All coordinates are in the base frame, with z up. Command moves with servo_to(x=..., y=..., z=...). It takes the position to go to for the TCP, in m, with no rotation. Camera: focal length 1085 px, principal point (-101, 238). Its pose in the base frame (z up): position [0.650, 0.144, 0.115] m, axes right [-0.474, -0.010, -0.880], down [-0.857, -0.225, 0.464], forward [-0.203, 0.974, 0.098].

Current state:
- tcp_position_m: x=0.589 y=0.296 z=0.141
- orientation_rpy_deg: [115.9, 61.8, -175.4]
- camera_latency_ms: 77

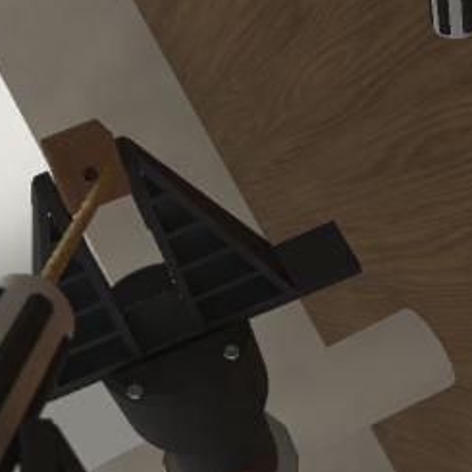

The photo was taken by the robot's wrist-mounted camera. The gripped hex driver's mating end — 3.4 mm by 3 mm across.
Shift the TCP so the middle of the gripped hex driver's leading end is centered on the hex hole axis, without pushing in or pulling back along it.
servo_to(x=0.589, y=0.296, z=0.145)

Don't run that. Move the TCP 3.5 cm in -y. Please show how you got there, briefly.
Now at x=0.589 y=0.296 z=0.141
Move by x=0.000 y=-0.035 z=0.000
x: 0.589 + 0.000 = 0.589
y: 0.296 - 0.035 = 0.261
z: 0.141 + 0.000 = 0.141
So: servo_to(x=0.589, y=0.261, z=0.141)
